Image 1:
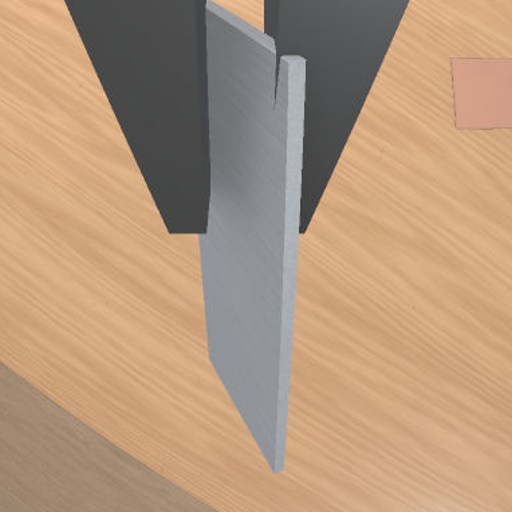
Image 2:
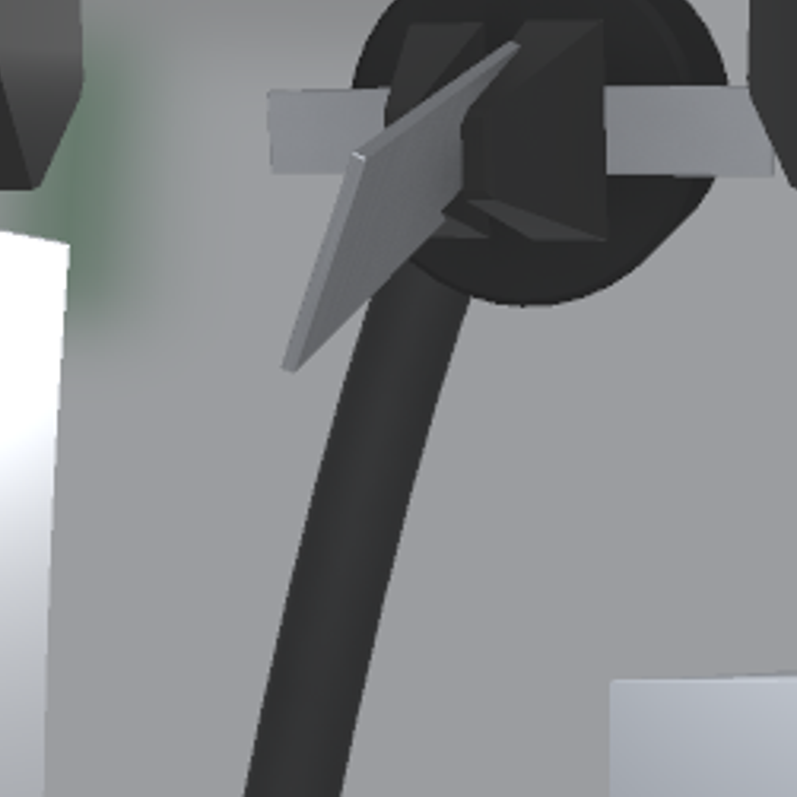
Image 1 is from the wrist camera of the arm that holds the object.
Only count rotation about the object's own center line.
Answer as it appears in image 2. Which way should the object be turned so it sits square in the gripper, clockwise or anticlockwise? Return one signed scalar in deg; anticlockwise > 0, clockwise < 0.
24
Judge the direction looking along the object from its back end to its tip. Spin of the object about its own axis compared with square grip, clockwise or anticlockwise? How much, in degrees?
Anticlockwise, 24°
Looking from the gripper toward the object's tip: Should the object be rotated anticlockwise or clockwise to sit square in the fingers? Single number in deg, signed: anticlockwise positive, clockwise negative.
-24
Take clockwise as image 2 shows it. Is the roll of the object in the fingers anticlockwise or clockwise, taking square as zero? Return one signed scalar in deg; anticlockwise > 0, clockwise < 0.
-24
